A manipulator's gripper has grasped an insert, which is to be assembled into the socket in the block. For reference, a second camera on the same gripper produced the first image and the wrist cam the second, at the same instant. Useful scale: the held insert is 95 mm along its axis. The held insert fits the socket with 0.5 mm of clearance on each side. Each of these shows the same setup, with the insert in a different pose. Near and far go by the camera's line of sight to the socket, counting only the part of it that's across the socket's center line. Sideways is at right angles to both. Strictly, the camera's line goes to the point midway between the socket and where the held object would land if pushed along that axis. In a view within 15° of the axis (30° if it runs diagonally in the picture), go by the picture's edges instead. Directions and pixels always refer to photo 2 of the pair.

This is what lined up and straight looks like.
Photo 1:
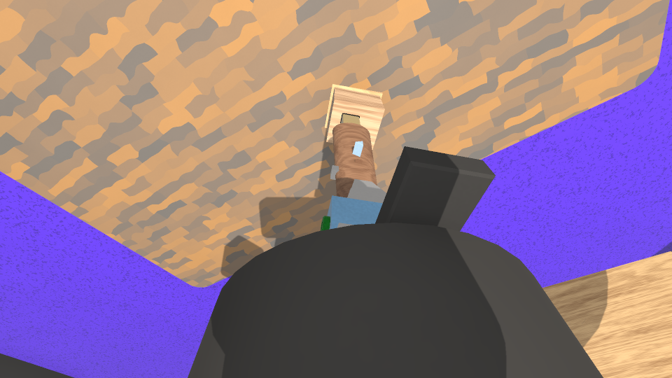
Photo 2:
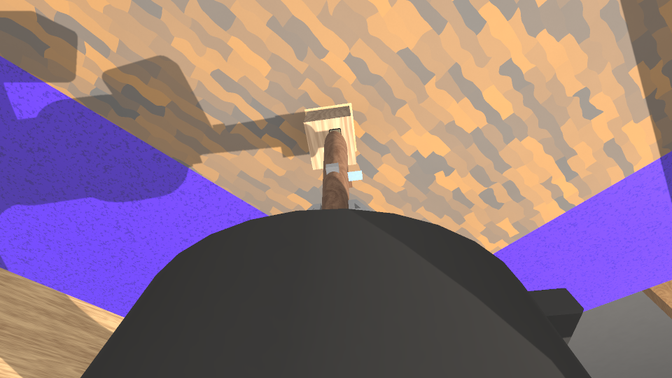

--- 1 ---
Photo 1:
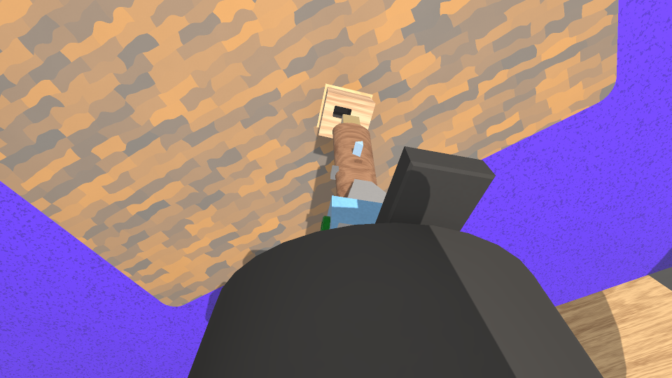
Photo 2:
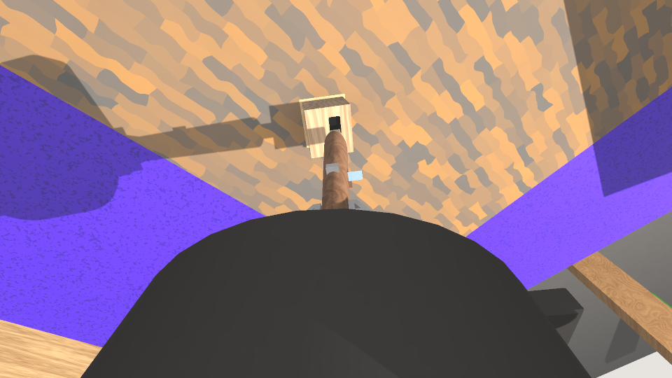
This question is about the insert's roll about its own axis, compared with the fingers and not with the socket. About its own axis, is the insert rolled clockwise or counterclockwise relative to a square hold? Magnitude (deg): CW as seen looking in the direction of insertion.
0°
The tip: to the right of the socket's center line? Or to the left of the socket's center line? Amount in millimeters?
3.4 mm left
